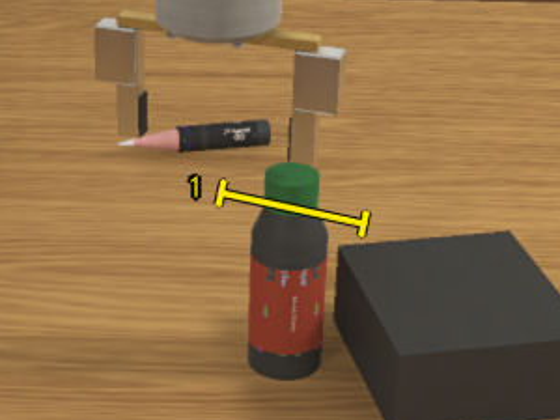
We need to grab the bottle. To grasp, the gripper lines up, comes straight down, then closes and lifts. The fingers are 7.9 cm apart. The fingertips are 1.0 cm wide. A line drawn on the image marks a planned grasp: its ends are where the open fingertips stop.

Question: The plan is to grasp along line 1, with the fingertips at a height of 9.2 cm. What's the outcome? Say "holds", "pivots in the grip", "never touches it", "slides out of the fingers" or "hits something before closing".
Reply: holds
